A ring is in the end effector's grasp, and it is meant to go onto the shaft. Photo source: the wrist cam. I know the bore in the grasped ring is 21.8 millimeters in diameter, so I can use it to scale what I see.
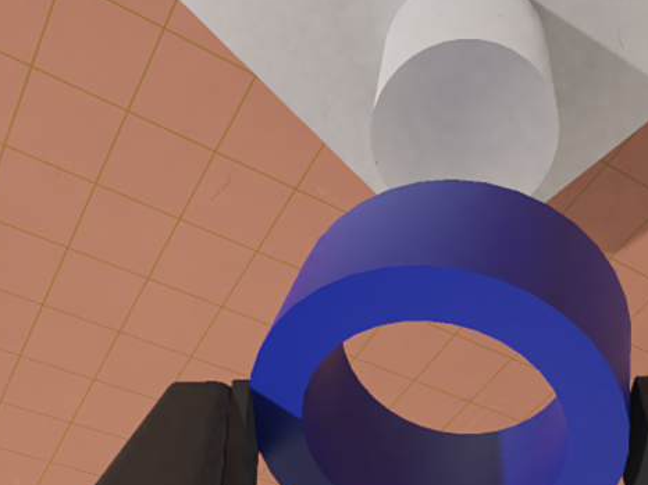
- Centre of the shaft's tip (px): (463, 137)
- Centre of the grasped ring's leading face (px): (456, 340)
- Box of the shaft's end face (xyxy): [371, 39, 558, 223]
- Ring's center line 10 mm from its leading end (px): (439, 406)
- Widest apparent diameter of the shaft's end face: 191 px
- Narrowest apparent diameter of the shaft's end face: 182 px
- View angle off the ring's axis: 34.1 deg
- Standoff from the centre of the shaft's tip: 33.3 mm
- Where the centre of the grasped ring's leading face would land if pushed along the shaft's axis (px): (459, 175)
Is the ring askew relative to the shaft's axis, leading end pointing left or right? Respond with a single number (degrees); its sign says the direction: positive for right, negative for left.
7.6
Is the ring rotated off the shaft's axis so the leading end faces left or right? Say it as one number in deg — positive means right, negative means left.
7.6
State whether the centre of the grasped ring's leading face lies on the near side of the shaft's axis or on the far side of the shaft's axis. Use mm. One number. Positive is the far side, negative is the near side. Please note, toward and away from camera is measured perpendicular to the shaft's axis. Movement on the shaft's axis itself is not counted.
4.5
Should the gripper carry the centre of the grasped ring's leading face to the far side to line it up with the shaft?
No
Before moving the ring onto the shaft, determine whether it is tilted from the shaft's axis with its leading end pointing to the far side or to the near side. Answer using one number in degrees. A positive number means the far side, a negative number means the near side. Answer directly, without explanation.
1.3
